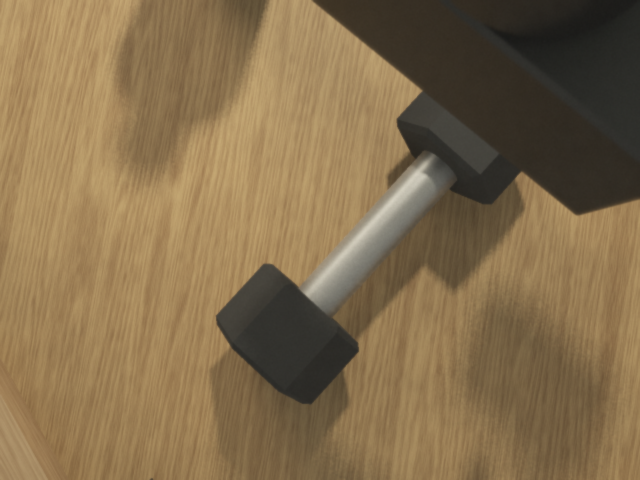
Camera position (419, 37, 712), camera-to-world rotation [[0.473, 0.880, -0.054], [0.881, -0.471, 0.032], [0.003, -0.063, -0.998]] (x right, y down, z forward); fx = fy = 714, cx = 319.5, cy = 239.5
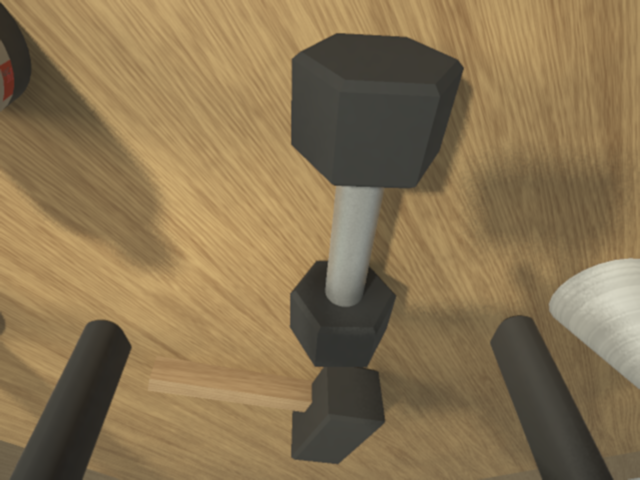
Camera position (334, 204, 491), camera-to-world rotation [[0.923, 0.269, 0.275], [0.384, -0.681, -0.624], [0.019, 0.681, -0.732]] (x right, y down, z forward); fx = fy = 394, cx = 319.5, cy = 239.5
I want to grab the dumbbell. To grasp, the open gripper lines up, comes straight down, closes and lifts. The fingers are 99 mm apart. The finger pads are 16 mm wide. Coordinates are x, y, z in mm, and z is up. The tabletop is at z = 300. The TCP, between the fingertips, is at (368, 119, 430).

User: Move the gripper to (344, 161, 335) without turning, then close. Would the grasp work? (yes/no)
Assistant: no

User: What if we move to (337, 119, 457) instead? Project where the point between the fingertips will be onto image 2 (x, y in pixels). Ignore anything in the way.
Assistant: (164, 413)

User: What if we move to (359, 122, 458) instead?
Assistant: (275, 431)

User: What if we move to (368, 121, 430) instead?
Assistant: (314, 330)

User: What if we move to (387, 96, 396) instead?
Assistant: (333, 299)

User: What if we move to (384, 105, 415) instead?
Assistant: (339, 326)

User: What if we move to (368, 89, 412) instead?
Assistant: (280, 333)

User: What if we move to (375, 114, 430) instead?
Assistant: (328, 347)
